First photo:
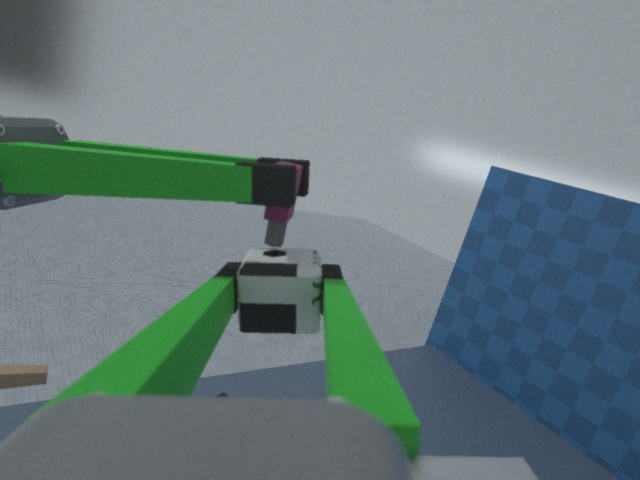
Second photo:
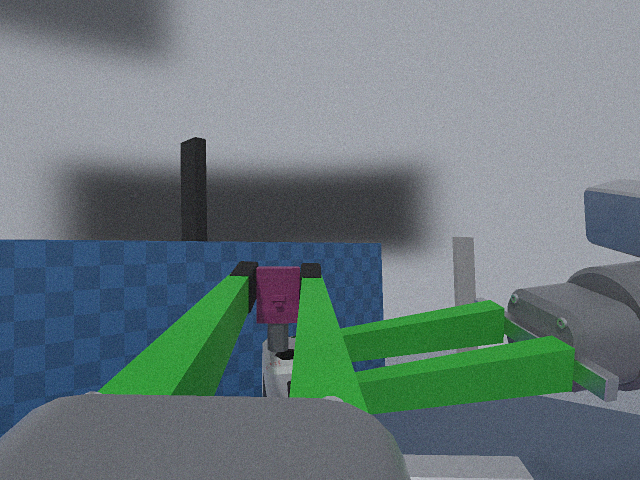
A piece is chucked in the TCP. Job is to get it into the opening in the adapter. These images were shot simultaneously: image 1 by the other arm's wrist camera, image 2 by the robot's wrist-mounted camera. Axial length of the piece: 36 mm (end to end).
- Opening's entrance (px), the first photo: [274, 253]
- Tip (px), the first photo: [273, 244]
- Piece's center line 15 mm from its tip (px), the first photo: [279, 211]
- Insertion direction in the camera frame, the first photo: [-0.03, 0.96, 0.26]
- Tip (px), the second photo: [278, 349]
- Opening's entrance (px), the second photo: [287, 354]
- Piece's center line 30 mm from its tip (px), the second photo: [278, 280]
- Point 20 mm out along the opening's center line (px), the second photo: [288, 310]
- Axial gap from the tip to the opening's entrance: 2.8 mm
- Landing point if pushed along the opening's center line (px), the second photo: [278, 355]
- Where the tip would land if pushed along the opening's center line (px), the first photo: [273, 250]

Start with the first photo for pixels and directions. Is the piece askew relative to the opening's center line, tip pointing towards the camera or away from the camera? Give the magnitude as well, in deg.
Away, 1 degree

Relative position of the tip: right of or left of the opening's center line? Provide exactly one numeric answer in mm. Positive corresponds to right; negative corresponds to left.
-0.5

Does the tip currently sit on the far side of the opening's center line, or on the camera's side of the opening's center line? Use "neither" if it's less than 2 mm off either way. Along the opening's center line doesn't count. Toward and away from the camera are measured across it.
Far side

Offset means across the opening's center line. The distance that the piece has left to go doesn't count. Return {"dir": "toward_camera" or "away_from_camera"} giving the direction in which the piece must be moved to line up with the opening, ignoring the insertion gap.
{"dir": "toward_camera"}

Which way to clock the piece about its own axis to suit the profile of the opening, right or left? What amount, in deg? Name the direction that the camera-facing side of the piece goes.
Right, 6 degrees
